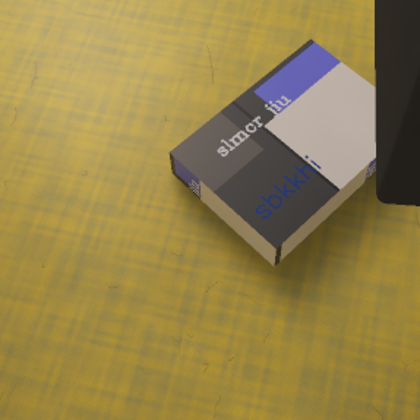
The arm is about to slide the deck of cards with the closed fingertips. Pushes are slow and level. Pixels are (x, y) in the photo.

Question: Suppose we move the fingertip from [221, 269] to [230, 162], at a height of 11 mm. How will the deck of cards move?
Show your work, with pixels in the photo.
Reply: In the photo, it goes mostly up.
The center of mass is at [293, 146].
The push's line passes left of the center of mass.
Pushing up, left of the center of mass, turns it clockwise.
Answer: It slides, and turns clockwise by about 25° (seen from above).
